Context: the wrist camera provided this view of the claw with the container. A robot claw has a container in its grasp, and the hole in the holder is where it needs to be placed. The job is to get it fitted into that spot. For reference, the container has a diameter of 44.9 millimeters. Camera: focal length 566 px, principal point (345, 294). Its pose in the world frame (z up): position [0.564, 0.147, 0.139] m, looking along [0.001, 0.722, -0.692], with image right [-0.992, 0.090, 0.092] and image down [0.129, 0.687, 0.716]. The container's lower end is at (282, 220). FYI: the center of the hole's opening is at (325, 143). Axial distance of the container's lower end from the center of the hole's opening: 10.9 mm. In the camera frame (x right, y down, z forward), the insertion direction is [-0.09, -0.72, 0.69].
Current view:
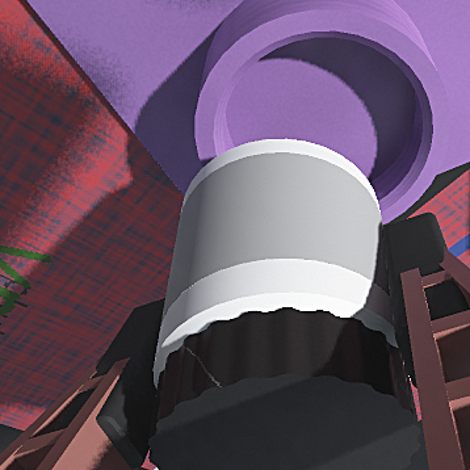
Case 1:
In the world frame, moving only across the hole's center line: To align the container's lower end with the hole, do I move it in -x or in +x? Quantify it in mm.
-x, 12.1 mm
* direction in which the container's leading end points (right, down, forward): [-0.09, -0.72, 0.69]
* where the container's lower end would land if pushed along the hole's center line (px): (281, 193)
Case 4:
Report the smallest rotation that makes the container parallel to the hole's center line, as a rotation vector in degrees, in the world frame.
[0, 0, 0]
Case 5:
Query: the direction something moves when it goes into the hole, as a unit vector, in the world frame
[0.00, 0.00, -1.00]
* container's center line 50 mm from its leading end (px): (286, 404)
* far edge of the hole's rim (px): (327, 222)
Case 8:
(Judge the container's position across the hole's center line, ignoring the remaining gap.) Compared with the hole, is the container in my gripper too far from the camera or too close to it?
It's too far from the camera.
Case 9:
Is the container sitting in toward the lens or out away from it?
out
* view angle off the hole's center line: 31°
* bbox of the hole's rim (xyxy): [223, 41, 424, 222]
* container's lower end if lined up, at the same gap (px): (328, 170)
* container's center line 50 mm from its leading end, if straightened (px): (286, 404)
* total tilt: 0°
